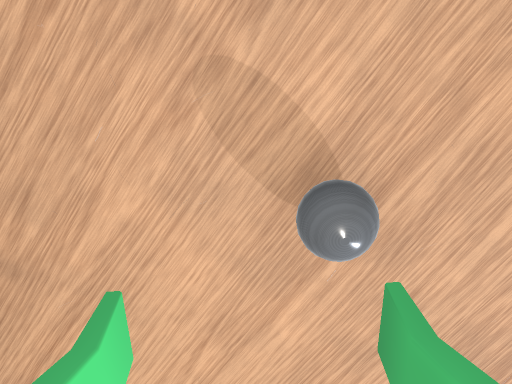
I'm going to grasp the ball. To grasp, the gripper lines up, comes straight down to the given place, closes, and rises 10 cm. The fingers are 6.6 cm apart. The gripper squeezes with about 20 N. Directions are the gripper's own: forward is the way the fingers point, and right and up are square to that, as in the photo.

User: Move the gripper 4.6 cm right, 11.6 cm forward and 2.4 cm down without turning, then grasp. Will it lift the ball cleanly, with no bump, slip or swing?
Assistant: No.
